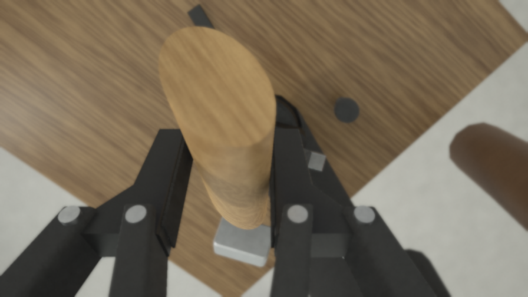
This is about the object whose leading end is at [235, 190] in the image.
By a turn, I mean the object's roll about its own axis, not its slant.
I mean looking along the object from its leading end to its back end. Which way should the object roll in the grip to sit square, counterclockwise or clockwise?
Counterclockwise

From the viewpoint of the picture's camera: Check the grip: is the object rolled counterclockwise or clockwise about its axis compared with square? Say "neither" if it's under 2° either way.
Counterclockwise

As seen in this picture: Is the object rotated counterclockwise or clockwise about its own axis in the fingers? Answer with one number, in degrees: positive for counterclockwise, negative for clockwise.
+32

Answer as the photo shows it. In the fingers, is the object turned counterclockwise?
Yes
